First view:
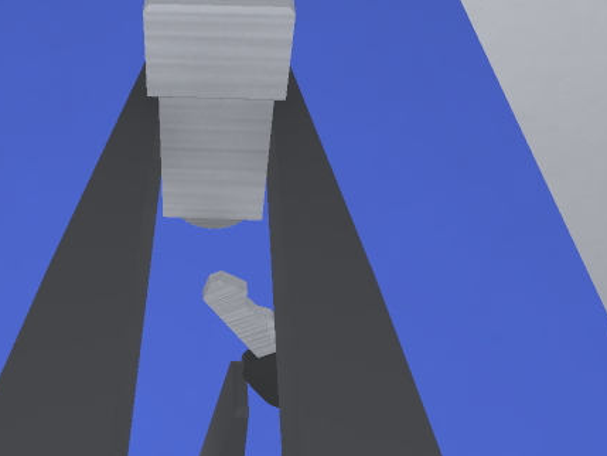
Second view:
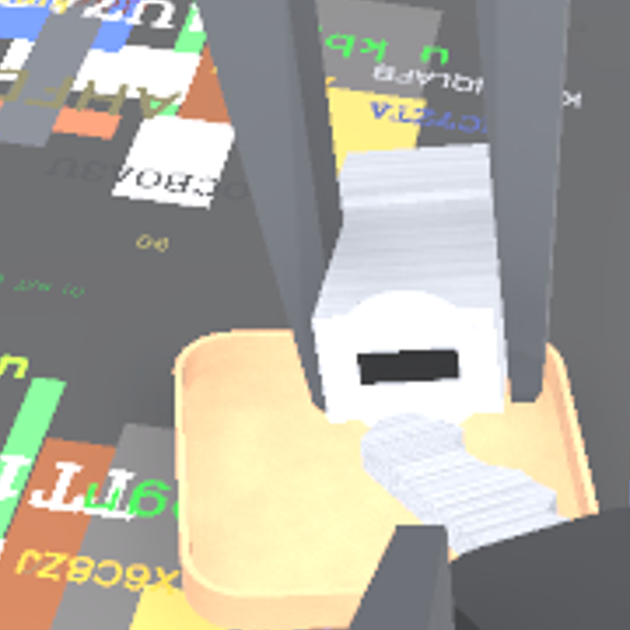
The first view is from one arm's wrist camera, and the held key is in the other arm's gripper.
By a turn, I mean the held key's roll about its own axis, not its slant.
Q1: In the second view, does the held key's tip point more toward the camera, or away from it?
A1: away
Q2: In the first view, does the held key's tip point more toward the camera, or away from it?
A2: toward
